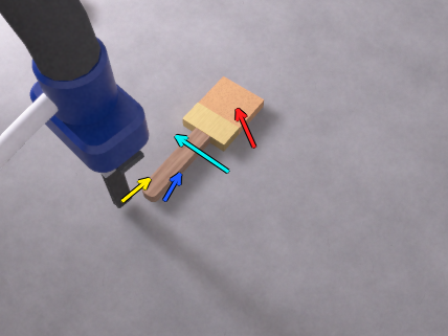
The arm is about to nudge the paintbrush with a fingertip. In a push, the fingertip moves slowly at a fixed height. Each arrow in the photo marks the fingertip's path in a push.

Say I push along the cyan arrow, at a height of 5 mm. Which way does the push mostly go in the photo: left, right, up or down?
left

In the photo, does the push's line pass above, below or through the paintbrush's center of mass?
Below it

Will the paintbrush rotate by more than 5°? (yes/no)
yes
